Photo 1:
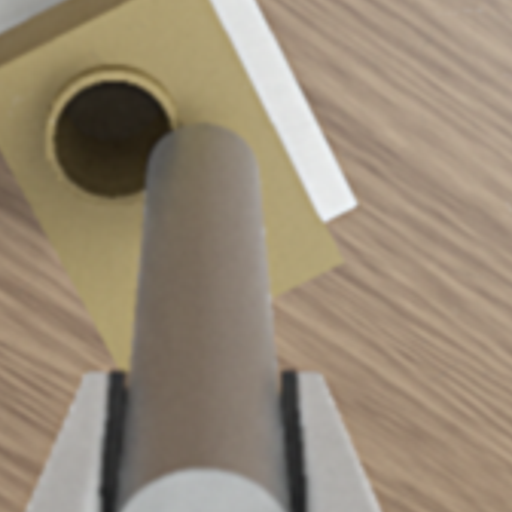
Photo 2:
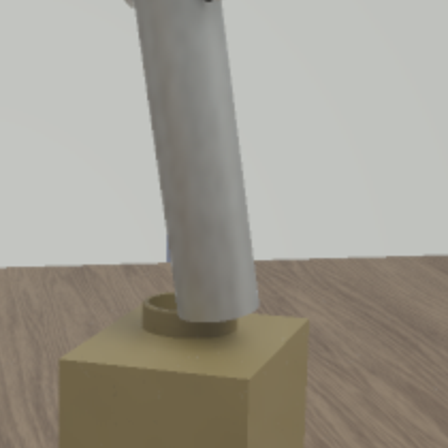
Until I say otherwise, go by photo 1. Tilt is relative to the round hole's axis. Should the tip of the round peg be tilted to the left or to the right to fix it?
The tip should be tilted to the left.
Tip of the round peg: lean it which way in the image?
Left
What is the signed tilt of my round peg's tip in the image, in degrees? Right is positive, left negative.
4°
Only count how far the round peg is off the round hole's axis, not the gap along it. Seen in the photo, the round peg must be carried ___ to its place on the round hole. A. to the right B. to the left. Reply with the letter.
B
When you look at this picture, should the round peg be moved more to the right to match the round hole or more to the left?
left
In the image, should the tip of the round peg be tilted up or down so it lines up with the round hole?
down
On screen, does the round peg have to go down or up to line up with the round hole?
Up
